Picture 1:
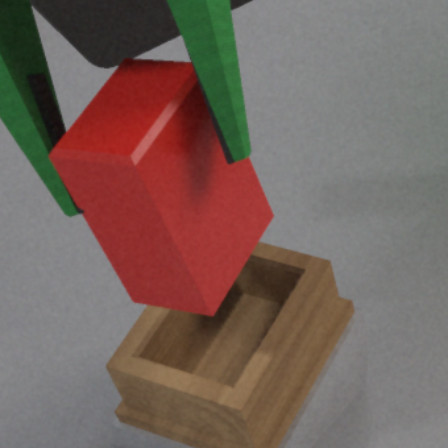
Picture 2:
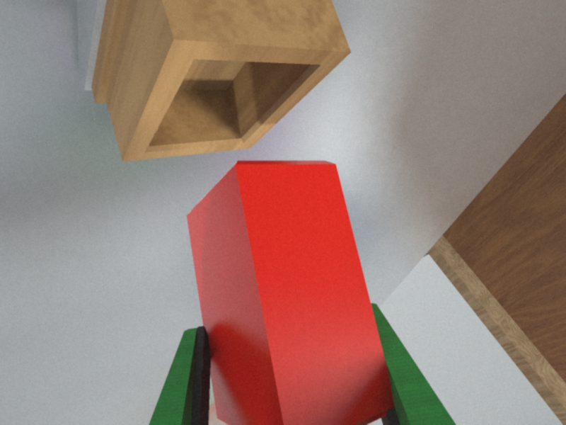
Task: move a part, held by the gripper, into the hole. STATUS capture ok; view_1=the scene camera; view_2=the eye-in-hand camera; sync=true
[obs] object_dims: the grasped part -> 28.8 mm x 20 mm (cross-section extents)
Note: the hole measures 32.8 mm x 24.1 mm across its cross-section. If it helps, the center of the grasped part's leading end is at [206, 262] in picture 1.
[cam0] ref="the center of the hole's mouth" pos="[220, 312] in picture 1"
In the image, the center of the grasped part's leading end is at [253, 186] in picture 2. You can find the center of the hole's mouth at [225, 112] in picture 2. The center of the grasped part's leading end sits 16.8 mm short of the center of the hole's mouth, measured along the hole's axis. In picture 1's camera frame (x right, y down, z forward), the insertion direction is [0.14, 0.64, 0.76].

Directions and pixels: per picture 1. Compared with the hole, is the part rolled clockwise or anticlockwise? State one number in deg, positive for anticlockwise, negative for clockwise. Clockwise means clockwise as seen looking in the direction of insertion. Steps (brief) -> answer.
Across its tip, its midline runs from [177, 308] to [234, 218]
Matched to the hole, that would run from [175, 308] to [236, 219]
So it's rolled about 2° anticlockwise
So: 2
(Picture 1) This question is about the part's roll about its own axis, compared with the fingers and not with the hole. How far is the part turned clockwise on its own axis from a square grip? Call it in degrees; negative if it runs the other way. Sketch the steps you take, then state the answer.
Across its tip, its midline runs from [177, 308] to [234, 218]
Square in the fingers, that would run from [207, 306] to [205, 221]
So it's rolled about 30° clockwise
So: 30
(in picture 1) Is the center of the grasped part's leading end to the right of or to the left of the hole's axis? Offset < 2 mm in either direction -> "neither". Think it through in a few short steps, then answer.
Tip at [206, 262], hole at [220, 312]
Gap along the axis ≈ 16.8 mm
Pushed straight in, it lands at [224, 311]
Its miss has a component of 4.2 px to the right
Scale that way ≈ 4.52 px/mm
Offset = 4.2 / 4.52 = 0.9 mm
So: neither
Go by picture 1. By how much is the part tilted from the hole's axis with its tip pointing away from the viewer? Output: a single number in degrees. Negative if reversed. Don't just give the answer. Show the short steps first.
If it were straight, the part would be seen about 43° from end-on
It's seen about 49° from end-on
Its tail end leans 49 - 43 = 6° away from the viewer, so its tip points toward the viewer
So: -6
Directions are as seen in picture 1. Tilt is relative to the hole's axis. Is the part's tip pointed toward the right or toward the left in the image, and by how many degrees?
Toward the right, 5°
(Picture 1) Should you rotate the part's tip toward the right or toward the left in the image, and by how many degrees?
Toward the left, 5°
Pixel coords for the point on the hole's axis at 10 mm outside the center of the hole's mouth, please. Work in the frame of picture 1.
[209, 283]
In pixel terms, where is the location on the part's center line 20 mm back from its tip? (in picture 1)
[172, 194]
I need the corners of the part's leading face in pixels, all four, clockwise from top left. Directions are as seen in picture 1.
[200, 214], [268, 223], [212, 314], [142, 302]
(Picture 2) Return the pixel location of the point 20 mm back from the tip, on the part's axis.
[272, 285]
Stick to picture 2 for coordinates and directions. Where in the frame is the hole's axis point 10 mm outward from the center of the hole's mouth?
[239, 156]
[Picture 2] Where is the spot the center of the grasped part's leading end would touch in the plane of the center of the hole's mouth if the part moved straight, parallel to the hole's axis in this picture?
[229, 111]
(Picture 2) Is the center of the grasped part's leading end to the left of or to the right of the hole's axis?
Right
